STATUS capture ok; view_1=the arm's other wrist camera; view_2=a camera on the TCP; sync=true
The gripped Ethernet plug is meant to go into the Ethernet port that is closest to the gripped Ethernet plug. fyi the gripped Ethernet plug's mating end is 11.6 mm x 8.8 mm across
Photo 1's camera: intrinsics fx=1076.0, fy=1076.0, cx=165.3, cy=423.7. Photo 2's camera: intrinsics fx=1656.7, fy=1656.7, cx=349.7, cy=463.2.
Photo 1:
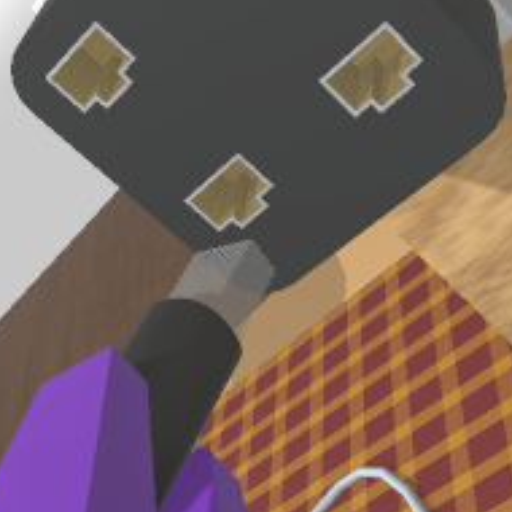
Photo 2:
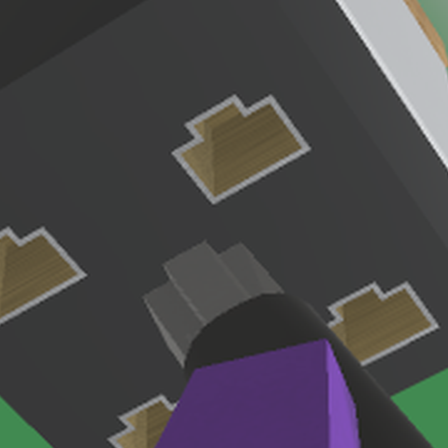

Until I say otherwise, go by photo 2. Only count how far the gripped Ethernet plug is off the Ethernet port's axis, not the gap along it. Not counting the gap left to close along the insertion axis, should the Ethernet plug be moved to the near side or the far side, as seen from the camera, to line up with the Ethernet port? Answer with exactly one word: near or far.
near

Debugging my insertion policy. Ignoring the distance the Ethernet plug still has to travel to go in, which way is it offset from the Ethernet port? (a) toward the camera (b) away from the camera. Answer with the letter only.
b

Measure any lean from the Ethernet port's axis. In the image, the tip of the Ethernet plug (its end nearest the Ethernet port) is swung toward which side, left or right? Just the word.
left

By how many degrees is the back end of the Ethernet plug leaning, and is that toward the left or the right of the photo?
19°, toward the right.

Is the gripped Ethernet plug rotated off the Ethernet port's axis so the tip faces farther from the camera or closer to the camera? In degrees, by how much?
farther, 8°

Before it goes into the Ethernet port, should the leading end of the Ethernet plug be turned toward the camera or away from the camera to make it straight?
toward

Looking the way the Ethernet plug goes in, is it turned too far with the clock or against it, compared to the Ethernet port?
With it

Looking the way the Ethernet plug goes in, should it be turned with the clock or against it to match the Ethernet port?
Against it
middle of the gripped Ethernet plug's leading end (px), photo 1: [235, 260]
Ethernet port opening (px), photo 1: [228, 193]
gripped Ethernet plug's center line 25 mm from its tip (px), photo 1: [165, 383]
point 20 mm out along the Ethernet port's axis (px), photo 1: [212, 259]
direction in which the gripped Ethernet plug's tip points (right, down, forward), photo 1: [0.43, -0.76, 0.48]
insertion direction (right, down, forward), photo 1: [0.17, -0.68, 0.72]
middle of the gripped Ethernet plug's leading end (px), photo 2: [203, 292]
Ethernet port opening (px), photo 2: [241, 150]
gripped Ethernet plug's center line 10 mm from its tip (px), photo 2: [237, 337]
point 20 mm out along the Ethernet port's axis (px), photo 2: [248, 253]
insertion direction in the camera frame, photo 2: [-0.08, -0.68, 0.73]
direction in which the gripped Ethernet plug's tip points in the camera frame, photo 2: [-0.41, -0.52, 0.75]
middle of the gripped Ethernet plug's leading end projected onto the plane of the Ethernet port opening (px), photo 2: [199, 165]
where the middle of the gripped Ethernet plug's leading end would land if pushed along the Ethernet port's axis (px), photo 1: [253, 179]

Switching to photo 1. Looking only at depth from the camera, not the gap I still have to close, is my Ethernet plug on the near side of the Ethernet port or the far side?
It's on the near side.
